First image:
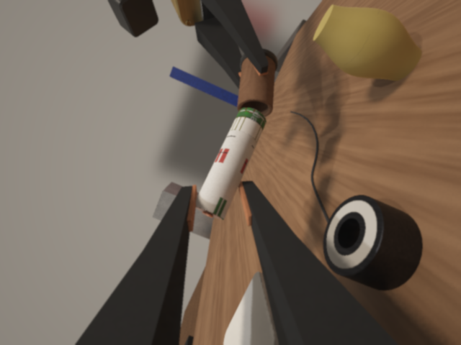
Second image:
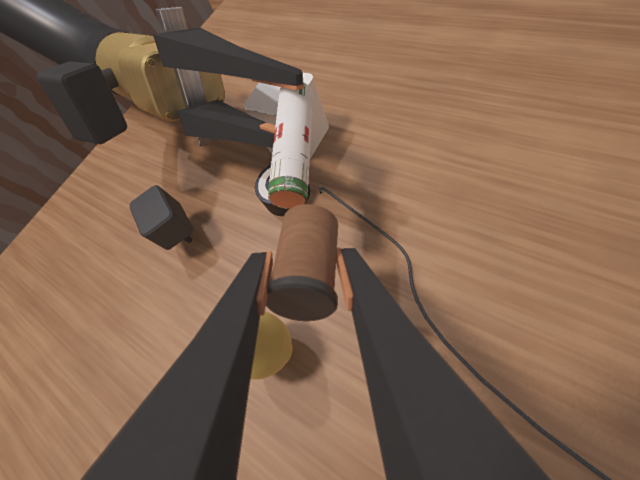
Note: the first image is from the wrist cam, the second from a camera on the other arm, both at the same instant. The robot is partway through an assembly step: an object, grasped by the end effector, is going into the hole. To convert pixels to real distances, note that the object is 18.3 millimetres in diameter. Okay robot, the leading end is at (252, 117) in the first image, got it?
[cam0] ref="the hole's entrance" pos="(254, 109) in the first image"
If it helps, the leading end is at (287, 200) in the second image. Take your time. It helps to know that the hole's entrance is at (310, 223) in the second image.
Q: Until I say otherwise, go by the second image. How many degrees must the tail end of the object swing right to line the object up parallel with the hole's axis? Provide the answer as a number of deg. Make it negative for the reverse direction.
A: 5

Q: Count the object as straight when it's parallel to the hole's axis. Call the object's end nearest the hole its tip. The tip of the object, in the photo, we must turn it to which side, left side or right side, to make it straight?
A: left

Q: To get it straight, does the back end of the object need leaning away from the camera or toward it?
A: Away from the camera

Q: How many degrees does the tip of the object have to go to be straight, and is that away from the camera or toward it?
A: 17°, toward the camera
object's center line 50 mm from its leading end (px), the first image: (219, 188)
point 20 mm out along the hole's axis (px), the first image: (252, 136)
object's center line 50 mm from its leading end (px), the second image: (294, 115)
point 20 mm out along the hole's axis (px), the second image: (314, 192)
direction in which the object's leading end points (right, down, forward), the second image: [-0.04, 0.93, -0.37]
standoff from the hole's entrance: 12.7 mm
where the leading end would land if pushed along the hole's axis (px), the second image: (283, 220)
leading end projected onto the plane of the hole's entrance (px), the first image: (254, 99)
